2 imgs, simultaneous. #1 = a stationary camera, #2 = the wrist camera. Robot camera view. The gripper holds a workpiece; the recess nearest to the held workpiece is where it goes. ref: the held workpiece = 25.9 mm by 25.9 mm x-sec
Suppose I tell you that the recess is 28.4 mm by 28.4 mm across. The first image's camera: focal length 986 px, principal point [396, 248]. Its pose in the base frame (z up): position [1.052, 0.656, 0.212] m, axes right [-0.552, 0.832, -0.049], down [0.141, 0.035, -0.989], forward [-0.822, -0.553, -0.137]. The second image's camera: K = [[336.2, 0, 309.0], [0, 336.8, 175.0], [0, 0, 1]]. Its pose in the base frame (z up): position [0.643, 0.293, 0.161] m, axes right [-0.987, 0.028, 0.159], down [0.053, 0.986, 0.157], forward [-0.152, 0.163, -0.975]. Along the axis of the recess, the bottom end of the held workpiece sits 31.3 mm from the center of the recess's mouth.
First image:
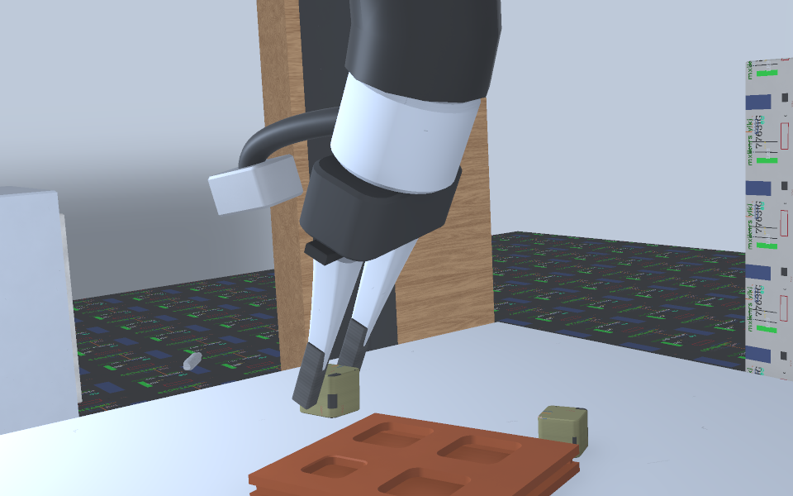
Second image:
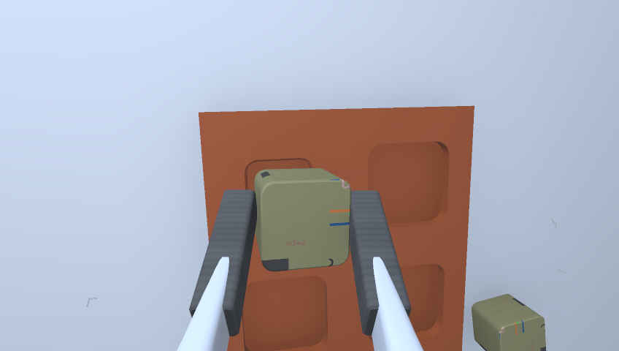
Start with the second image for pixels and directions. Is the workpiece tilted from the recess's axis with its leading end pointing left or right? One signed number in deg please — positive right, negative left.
-4

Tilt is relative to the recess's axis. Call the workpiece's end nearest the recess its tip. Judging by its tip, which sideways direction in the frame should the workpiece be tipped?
Right

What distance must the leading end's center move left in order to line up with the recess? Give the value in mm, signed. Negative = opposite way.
1.8

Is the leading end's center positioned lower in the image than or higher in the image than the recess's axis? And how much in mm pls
2.2 mm higher

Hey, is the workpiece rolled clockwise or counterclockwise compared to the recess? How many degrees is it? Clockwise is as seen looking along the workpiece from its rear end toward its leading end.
2° clockwise

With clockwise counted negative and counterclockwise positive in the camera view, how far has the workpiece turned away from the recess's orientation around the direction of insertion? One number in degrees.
-2°
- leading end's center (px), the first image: [329, 410]
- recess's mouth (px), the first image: [334, 466]
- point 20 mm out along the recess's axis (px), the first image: [332, 431]
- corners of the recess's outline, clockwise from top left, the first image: [298, 470], [329, 454], [369, 462], [339, 478]
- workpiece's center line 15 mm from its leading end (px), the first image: [329, 384]
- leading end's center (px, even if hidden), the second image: [292, 205]
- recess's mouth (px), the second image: [280, 193]
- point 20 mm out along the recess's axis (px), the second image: [284, 204]
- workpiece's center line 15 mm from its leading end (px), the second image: [301, 217]
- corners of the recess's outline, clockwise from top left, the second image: [245, 162], [311, 159], [313, 221], [249, 226]
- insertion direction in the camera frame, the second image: [-0.16, -0.16, 0.97]
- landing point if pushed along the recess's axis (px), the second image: [284, 187]
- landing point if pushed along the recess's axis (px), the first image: [333, 464]

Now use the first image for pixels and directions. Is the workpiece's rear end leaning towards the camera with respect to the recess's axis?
no

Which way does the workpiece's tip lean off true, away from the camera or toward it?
Toward
